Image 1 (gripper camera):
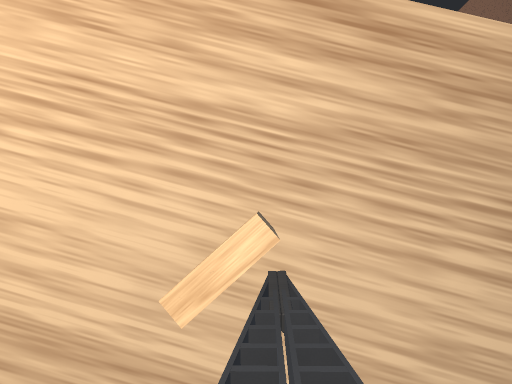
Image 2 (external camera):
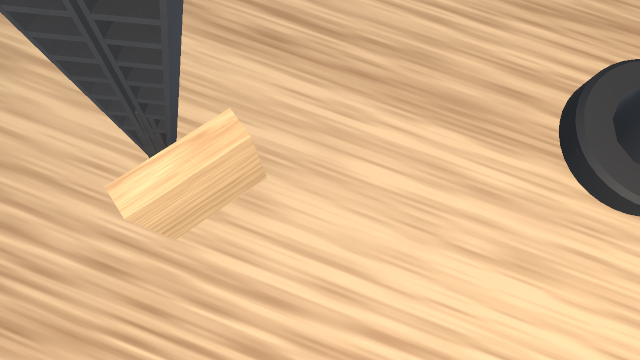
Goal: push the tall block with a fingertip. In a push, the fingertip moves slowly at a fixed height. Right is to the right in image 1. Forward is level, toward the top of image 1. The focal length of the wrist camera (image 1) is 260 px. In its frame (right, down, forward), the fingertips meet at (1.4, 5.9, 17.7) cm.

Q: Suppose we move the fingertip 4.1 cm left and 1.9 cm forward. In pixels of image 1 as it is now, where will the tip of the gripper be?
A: (217, 250)

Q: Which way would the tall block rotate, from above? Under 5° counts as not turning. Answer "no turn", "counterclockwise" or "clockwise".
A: clockwise

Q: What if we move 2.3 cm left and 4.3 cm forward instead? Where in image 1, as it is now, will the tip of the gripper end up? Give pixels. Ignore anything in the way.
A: (242, 214)

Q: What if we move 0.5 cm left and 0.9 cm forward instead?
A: (269, 264)

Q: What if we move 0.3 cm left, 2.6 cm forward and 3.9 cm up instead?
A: (274, 248)
